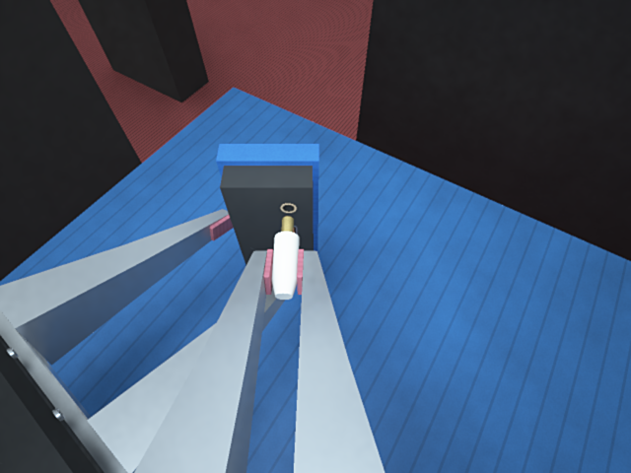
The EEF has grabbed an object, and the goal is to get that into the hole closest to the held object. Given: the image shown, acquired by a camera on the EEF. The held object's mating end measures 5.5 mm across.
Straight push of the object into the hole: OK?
Yes. It's lined up and straight, so slide it straight in.
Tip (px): x=288, y=218
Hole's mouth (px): x=288, y=208
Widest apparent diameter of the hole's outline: 12 px
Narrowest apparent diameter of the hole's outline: 7 px
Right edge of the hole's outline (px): x=294, y=208
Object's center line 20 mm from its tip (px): x=286, y=255
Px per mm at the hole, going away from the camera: 1.2
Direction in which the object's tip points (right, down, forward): [0.01, -0.85, 0.53]
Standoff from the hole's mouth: 6.0 mm
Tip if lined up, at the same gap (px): x=288, y=218
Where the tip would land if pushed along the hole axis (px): x=288, y=208
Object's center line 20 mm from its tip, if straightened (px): x=286, y=255
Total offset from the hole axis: 0.1 mm
